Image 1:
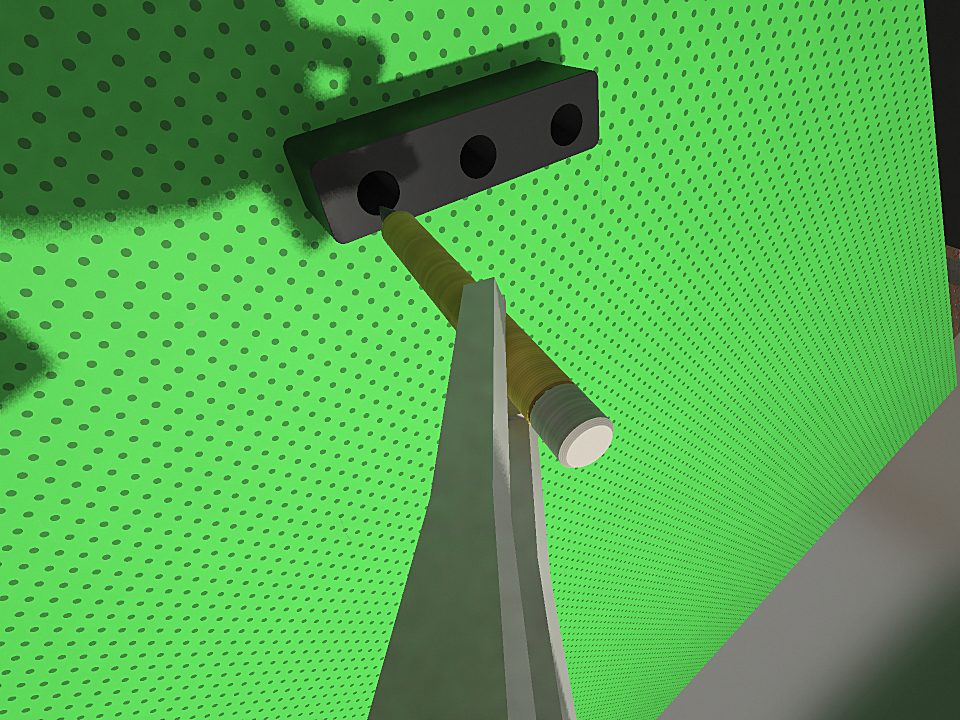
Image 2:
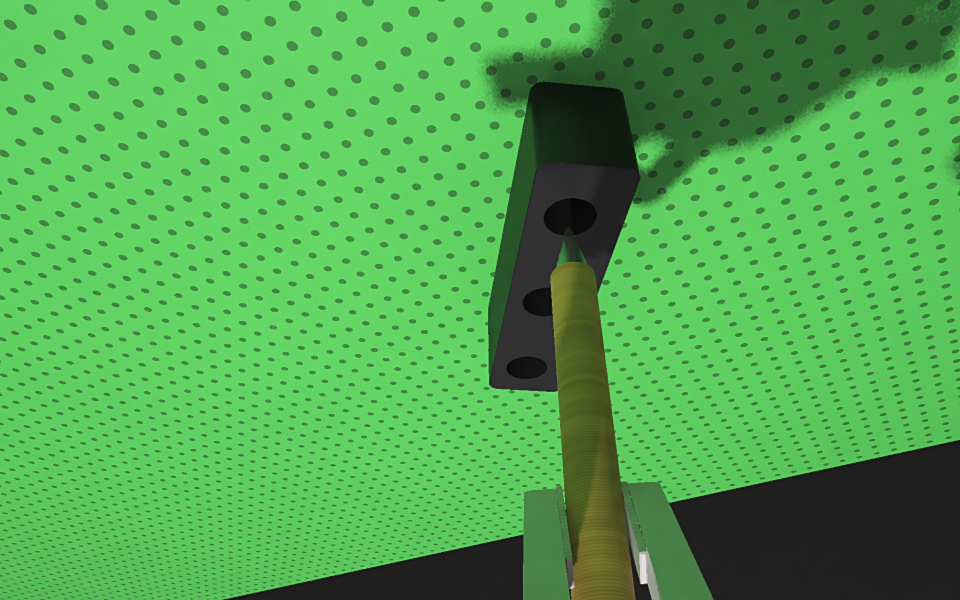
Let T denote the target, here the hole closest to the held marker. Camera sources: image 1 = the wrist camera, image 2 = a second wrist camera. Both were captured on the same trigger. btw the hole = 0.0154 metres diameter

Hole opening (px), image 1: [378, 193]
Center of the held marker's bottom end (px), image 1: [380, 207]
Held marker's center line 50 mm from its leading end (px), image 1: [437, 272]
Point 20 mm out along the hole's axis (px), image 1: [401, 211]
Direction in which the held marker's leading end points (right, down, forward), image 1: [-0.45, -0.55, 0.71]
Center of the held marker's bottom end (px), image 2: [568, 228]
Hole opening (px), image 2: [570, 217]
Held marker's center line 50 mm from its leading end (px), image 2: [581, 371]
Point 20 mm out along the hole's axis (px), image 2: [575, 269]
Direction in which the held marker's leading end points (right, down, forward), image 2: [0.02, -0.73, 0.68]
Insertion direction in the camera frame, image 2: [0.00, -0.78, 0.62]
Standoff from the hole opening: 0.8 cm
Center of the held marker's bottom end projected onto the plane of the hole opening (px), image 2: [566, 209]
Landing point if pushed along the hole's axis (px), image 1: [372, 201]

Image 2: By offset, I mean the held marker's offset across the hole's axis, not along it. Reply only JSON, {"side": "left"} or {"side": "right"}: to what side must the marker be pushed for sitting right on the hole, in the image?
{"side": "right"}

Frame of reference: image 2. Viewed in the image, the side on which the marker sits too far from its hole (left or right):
Left

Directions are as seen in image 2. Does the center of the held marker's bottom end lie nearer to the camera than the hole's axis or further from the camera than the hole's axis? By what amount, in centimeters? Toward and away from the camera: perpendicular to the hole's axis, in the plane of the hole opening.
Nearer, 0.3 cm

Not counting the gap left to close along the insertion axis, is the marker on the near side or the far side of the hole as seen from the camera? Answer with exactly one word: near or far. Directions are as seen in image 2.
near

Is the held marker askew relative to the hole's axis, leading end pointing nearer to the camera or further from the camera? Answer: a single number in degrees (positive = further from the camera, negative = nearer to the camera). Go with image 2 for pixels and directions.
4

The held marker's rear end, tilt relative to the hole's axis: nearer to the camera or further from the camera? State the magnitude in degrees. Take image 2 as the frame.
Nearer, 4°
